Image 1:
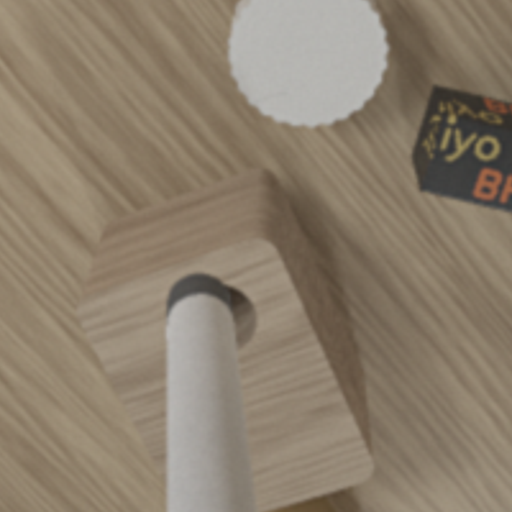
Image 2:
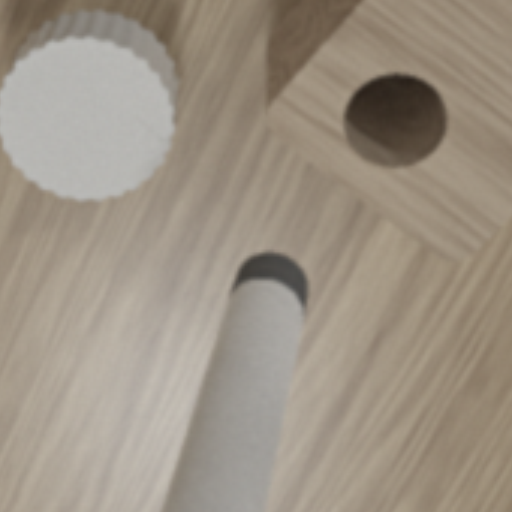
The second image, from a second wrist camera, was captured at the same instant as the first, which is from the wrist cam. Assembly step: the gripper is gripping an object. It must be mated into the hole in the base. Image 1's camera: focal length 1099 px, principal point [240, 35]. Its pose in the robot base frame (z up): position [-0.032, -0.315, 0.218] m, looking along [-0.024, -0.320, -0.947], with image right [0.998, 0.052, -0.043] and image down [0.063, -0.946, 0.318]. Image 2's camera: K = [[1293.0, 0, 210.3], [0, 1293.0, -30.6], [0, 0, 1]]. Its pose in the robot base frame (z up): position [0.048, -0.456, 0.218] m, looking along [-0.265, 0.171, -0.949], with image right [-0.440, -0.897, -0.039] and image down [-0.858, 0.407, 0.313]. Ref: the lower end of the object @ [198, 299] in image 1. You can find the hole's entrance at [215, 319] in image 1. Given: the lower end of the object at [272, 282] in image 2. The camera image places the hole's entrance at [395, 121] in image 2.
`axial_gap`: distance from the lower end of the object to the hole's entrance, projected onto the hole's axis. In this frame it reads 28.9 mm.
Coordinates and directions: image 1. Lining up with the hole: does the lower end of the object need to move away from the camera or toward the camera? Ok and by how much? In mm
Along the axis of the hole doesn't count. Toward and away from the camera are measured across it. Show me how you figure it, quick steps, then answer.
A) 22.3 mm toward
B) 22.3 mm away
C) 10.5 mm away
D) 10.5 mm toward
Image 1: leading end at [198, 299], hole at [215, 319]
Image 2: leading end at [272, 282], hole at [395, 121]
Let g be the gap along the axis, d the offset away from image 1's camera, and s the offset to the right in image 1
s ≈ -3.5 mm
In image 1 it looks -2.9 mm out along the axis: 0.55 g + 0.84 d + 0.01 s = -2.9
In image 2 it looks -21.6 mm across the axis (right is positive): 0.99 d - 0.14 s = -21.6
Solving: g = 28.9 mm, d = -22.3 mm
Answer: B
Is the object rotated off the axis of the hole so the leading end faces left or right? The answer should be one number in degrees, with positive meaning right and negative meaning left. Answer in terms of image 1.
-6
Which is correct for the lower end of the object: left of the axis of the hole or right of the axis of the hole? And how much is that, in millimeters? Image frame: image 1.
Left, 3.5 mm
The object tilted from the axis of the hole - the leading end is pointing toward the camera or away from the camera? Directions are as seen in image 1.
Away
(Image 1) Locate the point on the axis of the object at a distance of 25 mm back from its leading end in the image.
[203, 380]
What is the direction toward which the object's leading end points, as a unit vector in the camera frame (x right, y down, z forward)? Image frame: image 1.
[-0.07, -0.23, 0.97]
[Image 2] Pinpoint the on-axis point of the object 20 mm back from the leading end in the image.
[252, 360]
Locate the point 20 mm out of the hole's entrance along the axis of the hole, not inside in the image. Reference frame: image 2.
[408, 180]
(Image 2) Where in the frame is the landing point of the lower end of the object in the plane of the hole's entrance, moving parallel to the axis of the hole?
[271, 185]
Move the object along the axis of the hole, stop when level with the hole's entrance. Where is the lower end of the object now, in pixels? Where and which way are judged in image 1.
[210, 216]
